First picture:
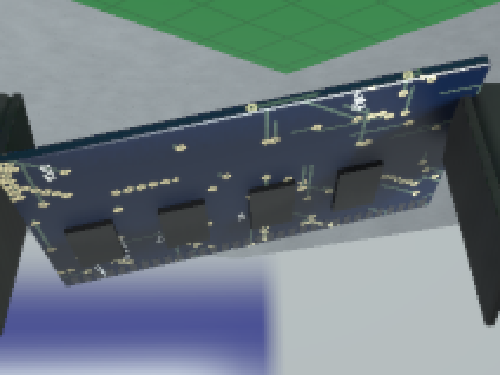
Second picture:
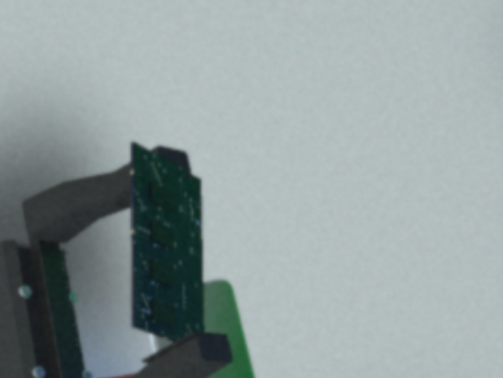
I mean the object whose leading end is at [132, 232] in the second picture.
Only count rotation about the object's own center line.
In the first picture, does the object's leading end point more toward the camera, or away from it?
away
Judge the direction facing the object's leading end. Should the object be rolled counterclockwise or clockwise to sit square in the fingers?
counterclockwise
